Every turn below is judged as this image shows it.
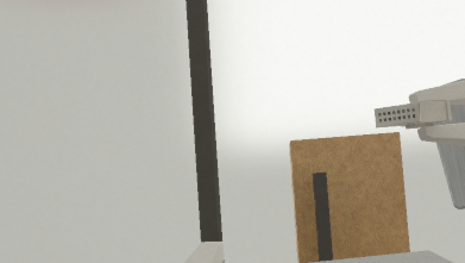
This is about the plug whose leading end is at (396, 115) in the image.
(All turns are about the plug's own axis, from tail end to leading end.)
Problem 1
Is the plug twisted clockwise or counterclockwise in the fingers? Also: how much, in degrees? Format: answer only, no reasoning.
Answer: Clockwise, 11 degrees
